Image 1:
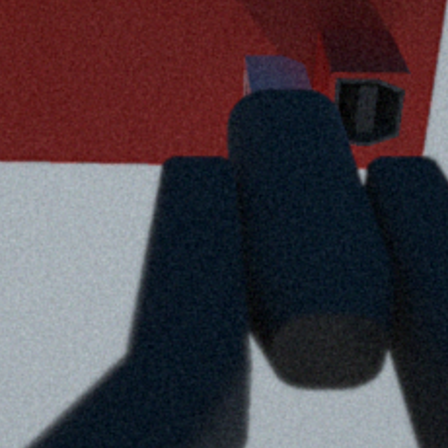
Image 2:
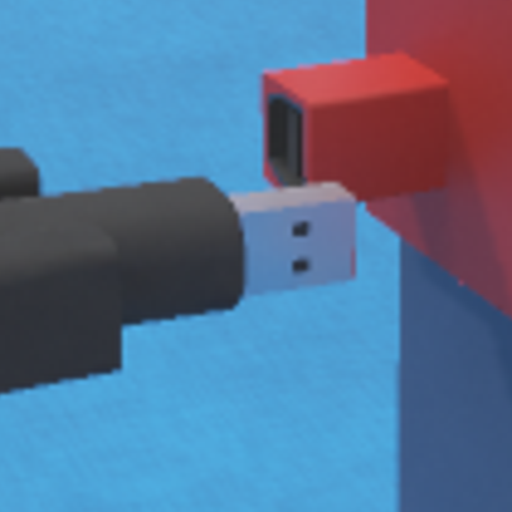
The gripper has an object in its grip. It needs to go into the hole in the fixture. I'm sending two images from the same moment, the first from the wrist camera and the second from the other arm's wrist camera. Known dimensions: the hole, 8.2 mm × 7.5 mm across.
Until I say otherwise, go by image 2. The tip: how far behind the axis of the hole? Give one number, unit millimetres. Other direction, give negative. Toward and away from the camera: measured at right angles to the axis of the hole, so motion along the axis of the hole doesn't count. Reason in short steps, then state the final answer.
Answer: Image 2: tip at (340, 225), hole at (285, 142)
Image 1: tip at (272, 84), hole at (367, 112)
Let g be the gap along the axis, d the offset away from image 2's camera, and s the offset downward in image 2
s ≈ 8.4 mm
In image 2 it looks -3.7 mm out along the axis: 0.91 g + 0.41 d - 0.01 s = -3.7
In image 1 it looks -9.7 mm across the axis (right is positive): 1.0 d - 0.02 s = -9.7
Solving: g = 0.3 mm, d = -9.5 mm
Answer: -9.5
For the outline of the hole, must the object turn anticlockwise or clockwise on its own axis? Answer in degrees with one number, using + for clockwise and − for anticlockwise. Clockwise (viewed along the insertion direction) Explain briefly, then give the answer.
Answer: Across its tip, its midline runs from (339, 265) to (341, 184)
Matched to the hole, that would run from (339, 265) to (341, 184)
So it's rolled about 0°
Answer: 0
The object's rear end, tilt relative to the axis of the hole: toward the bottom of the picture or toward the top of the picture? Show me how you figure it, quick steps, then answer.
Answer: Tip at (340, 225)
10 mm back along its center line: (240, 239)
If it were straight, that would be at (242, 243)
The difference has a component of 4.1 px toward the top of the picture
At about 11.26 px/mm, that's 4.1 / 11.26 = 0.4 mm
Its rear end leans asin(0.4 / 10) = 2° that way, so its tip points toward the bottom of the picture
Answer: up
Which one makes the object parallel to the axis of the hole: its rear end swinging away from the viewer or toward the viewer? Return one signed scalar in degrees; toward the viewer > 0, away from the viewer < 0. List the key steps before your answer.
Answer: If it were straight, the object would be seen about 65° from end-on
It's seen about 66° from end-on
Its rear end leans 66 - 65 = 1° away from the viewer, so its tip points toward the viewer
Answer: +1
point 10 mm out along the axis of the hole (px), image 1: (380, 150)
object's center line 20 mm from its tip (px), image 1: (290, 167)
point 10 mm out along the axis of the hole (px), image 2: (189, 157)
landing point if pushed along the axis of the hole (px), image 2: (343, 224)
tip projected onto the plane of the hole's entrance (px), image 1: (272, 82)
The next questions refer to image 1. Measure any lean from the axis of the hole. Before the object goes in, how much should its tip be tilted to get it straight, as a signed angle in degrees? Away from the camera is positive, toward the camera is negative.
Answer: +2°
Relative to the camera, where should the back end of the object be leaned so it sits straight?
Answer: Toward the camera
